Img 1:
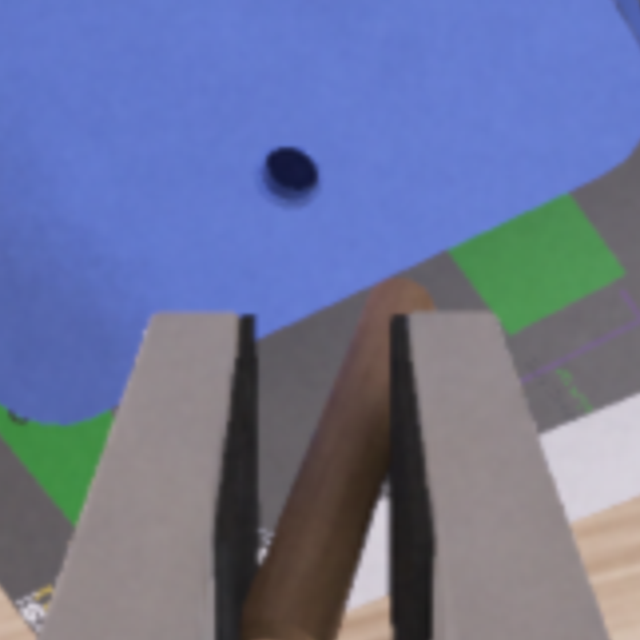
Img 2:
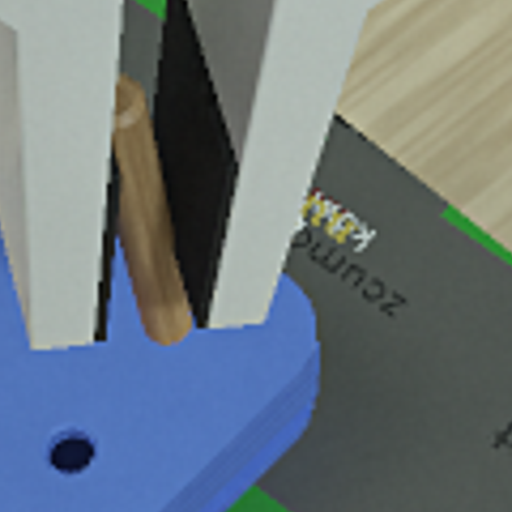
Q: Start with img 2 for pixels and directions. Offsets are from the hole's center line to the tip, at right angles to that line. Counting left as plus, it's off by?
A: -17 mm

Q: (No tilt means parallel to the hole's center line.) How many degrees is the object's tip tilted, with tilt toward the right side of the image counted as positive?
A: 2°

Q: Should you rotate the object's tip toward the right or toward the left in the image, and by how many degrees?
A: Toward the left, 2°

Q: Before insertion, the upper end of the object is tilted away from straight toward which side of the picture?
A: Left

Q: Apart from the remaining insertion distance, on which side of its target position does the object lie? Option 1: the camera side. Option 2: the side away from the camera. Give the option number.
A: 2
